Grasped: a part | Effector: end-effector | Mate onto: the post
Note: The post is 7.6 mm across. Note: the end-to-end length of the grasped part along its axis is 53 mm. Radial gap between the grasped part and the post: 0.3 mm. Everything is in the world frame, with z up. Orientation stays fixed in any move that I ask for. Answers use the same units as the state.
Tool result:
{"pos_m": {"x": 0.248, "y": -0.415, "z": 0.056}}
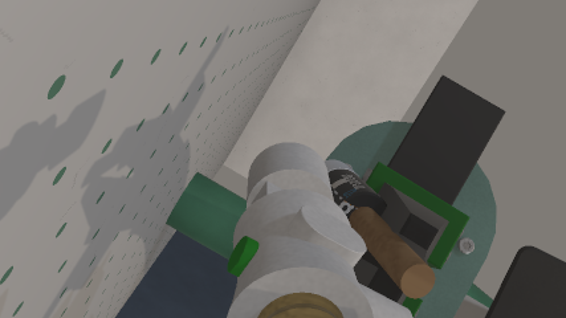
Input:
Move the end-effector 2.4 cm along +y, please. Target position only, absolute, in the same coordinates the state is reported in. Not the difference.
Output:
{"x": 0.248, "y": -0.391, "z": 0.056}
